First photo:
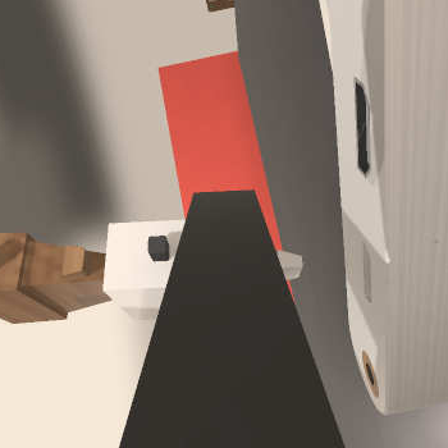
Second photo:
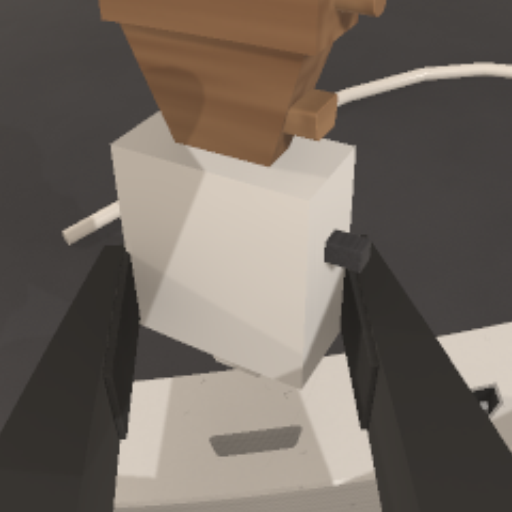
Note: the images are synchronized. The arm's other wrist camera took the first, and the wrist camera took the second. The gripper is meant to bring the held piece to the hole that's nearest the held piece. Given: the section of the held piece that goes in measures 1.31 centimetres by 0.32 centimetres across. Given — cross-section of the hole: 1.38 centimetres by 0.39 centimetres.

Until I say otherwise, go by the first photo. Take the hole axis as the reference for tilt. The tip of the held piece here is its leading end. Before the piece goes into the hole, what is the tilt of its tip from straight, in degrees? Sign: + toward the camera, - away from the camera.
-3°
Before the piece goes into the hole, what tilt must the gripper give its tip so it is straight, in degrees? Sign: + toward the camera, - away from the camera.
+3°
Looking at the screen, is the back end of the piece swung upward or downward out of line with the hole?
upward
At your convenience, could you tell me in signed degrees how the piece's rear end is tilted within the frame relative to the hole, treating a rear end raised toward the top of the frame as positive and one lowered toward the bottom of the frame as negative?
+9°
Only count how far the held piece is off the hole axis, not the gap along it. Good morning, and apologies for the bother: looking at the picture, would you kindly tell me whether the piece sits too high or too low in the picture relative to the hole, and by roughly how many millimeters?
Too high, by 3.9 mm
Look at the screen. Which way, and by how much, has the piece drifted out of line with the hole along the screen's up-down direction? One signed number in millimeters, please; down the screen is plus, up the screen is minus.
-3.9 mm
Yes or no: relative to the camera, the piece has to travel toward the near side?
Yes
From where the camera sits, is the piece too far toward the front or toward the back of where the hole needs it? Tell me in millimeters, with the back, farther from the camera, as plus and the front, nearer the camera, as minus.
+4.4 mm
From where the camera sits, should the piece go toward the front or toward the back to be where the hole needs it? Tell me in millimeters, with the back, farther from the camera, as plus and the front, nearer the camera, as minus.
-4.4 mm
